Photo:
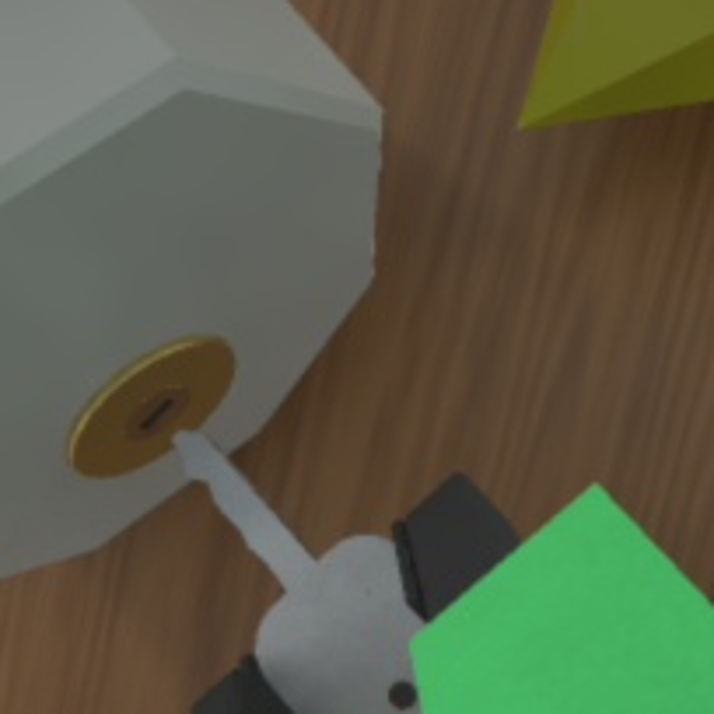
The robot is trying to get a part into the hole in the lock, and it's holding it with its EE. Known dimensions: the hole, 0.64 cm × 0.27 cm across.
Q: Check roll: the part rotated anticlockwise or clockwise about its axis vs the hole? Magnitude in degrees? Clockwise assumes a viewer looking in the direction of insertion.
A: Unclear from this view: probably between 32 degrees clockwise and 7 degrees anticlockwise. I'd look again from closer, or from another side.
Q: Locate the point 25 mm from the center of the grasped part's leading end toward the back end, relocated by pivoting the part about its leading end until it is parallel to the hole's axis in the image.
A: (285, 568)
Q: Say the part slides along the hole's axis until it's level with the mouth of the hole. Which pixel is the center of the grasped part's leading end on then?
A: (146, 395)
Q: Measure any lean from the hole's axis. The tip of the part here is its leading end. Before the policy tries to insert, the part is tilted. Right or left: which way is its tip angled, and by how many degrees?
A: Left, 2 degrees
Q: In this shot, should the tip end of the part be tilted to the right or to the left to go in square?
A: It should be tilted to the right.
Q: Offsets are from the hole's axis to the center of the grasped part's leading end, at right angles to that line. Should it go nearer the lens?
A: No
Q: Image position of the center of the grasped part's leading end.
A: (179, 435)
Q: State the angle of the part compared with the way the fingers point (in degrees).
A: 62
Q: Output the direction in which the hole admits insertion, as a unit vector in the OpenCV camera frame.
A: [-0.63, -0.77, 0.13]
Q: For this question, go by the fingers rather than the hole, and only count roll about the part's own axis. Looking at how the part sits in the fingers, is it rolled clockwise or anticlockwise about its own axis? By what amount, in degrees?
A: Unclear from this view: probably between 16 degrees clockwise and 23 degrees anticlockwise. A closer look or another angle would help.
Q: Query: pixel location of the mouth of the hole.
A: (157, 413)
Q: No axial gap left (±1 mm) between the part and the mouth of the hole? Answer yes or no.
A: No
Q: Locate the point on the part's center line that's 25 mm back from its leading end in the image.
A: (290, 562)
